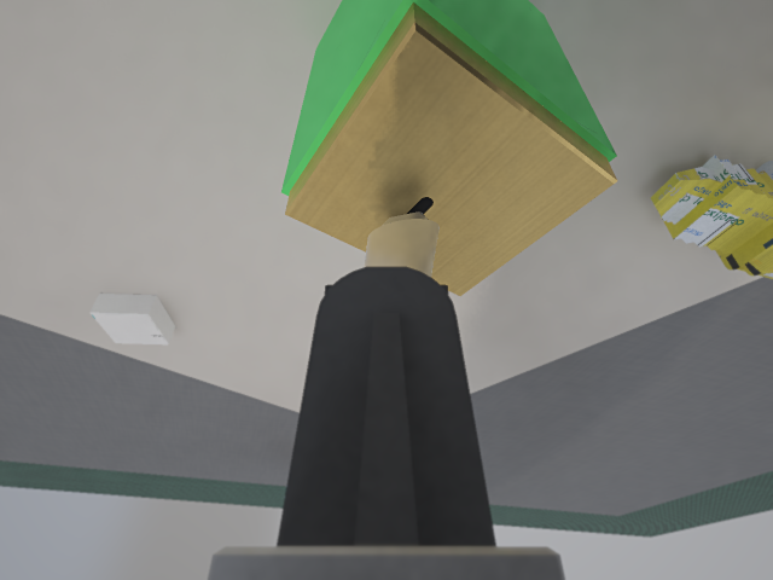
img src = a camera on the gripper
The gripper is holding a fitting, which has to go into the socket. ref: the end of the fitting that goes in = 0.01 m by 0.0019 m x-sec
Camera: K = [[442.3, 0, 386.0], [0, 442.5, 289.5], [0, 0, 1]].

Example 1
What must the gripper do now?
Tilt the fitting's back end 5 degrees right and 11 degrees to the far side, pivoting on its tip. Turn it 38 degrees counterclockwise, as seen from its back end. Shift the fitting 0.002 m right. Then push it straight in.
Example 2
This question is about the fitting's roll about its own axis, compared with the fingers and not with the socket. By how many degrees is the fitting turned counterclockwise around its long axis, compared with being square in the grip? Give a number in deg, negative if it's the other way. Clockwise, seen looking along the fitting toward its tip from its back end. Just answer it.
18
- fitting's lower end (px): (405, 217)
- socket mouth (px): (413, 215)
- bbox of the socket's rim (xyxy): [394, 197, 433, 232]
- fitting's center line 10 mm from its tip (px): (400, 247)
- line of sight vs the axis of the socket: 42 degrees
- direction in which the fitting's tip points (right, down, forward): [0.11, -0.66, 0.74]
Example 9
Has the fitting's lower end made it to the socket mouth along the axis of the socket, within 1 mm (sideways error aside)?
yes
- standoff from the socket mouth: 0.001 m
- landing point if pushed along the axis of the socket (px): (405, 214)
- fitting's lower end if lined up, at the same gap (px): (413, 218)
